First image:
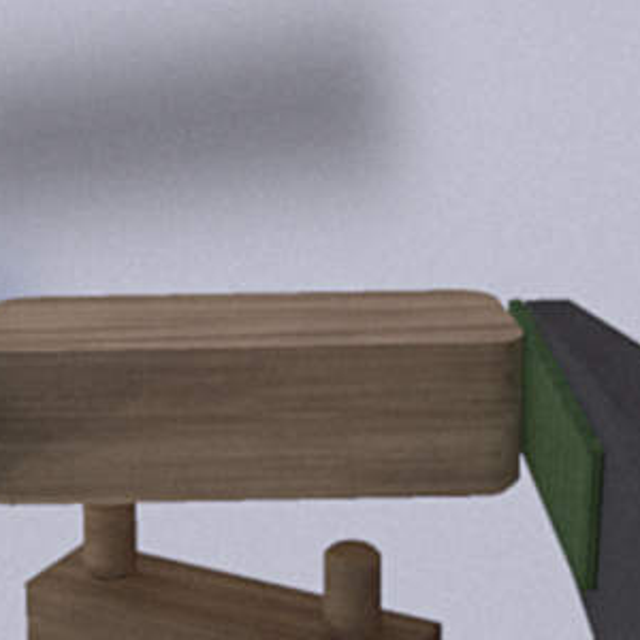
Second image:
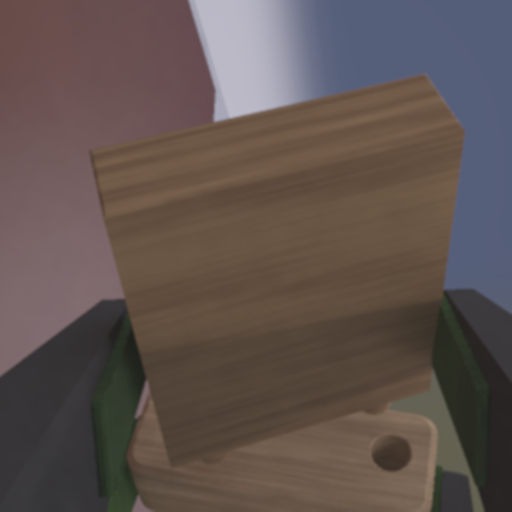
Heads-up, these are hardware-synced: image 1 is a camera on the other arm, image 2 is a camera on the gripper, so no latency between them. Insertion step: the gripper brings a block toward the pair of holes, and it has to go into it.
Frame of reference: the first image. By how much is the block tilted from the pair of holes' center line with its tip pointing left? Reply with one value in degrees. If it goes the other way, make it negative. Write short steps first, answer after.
Tip at [224, 521]
10 mm back along its center line: [226, 611]
If it were straight, that would be at [226, 611]
The difference has a component of 0.0 px left
At about 9.42 px/mm, that's 0.0 / 9.42 = 0.0 mm
Its rear end leans asin(0.0 / 10) = 0° that way
Answer: 0

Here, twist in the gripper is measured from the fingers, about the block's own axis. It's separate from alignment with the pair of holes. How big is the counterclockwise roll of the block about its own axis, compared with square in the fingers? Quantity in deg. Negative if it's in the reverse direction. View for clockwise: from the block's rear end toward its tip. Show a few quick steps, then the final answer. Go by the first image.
Across its tip, its midline runs from [88, 492] to [378, 555]
Square in the fingers, that would run from [67, 509] to [390, 535]
So it's rolled about 16° counterclockwise
Answer: 16

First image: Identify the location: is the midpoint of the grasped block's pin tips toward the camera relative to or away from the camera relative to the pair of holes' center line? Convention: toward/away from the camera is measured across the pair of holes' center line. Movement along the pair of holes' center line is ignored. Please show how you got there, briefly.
The first image: tip at [224, 521], pair of holes at [203, 462]
The second image: tip at [294, 425], pair of holes at [309, 438]
Let g be the gap along the axis, d the offset away from the first image's camera, and s the offset to the right in the first image
s ≈ 2.1 mm
In the first image it looks 6.2 mm out along the axis: 0.93 g - 0.37 d = 6.2
In the second image it looks 2.3 mm out along the axis: 0.48 g + 0.85 d + 0.22 s = 2.3
Solving: g = 6.1 mm, d = -1.3 mm
Answer: Toward

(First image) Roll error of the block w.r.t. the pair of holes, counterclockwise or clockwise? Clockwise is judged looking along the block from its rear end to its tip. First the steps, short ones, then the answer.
Across its tip, its midline runs from [88, 492] to [378, 555]
Matched to the pair of holes, that would run from [58, 525] to [390, 518]
So it's rolled about 29° counterclockwise
Answer: Counterclockwise

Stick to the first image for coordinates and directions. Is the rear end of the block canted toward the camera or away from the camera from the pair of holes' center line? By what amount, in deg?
0 deg

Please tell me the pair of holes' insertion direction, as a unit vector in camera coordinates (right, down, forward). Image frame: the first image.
[-0.01, -0.99, -0.13]

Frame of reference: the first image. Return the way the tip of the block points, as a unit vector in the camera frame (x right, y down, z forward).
[-0.01, -0.99, -0.13]

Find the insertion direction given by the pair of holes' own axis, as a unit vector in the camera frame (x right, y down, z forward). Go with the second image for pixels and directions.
[0.04, 0.71, 0.70]

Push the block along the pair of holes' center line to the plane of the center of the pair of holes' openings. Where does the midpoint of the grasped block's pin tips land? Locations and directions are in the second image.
[296, 443]

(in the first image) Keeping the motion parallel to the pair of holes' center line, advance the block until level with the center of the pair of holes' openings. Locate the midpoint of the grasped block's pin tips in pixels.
[223, 466]

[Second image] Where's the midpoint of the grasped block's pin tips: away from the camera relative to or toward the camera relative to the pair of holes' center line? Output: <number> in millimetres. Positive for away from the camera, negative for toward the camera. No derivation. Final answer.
-0.7
